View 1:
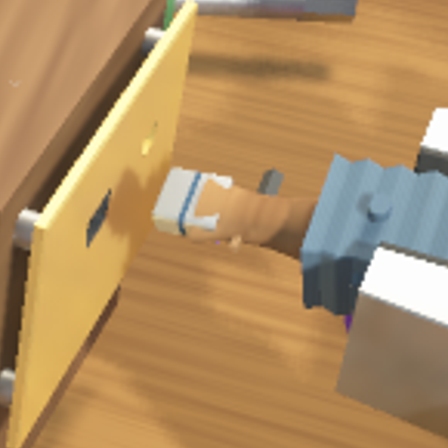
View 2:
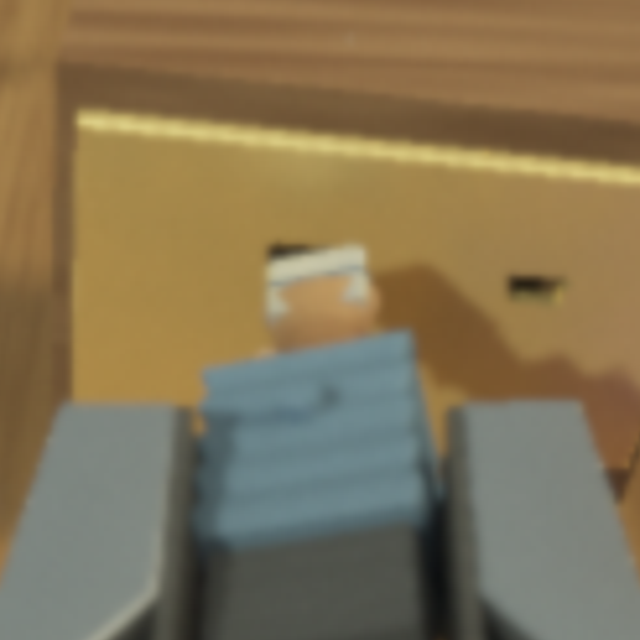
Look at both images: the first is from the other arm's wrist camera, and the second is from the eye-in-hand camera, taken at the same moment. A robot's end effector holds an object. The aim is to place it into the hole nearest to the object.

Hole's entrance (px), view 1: (97, 220)
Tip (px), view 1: (163, 200)
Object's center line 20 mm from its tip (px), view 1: (315, 230)
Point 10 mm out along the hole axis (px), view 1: (168, 241)
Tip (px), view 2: (320, 274)
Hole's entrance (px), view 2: (313, 269)
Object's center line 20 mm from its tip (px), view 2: (322, 415)
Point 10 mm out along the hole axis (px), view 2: (312, 340)
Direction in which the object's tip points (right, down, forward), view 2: [-0.04, -0.48, 0.88]
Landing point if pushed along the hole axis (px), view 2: (321, 217)
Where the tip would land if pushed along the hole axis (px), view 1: (103, 183)
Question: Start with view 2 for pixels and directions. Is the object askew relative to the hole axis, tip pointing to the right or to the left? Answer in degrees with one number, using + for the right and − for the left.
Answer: -1
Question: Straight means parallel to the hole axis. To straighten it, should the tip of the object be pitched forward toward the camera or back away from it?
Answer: The tip should be pitched forward toward the camera.
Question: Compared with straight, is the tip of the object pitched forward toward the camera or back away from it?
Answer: The tip is pitched back away from the camera.
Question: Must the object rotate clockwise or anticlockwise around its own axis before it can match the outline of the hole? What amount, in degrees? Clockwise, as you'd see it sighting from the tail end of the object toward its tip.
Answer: Clockwise, 19°
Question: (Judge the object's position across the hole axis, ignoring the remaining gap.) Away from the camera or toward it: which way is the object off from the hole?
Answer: toward
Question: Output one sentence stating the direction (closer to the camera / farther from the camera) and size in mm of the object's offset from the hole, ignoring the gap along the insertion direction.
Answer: The object is 6 mm closer to the camera.
